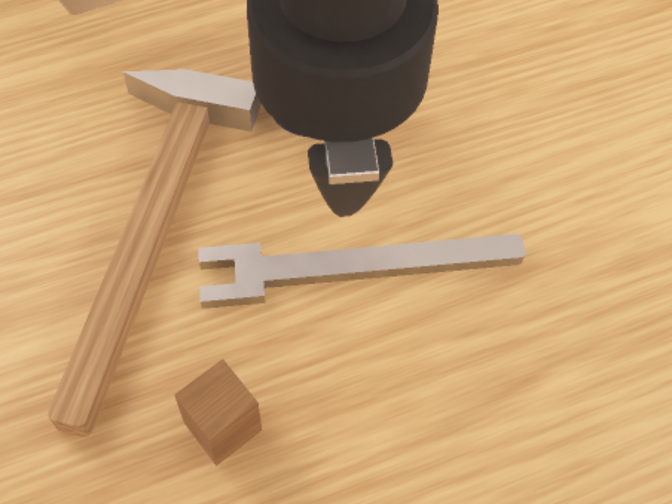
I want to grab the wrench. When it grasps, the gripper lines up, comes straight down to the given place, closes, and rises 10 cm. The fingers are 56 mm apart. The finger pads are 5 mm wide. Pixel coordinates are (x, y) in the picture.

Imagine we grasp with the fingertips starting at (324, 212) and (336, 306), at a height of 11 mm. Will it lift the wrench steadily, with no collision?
No.
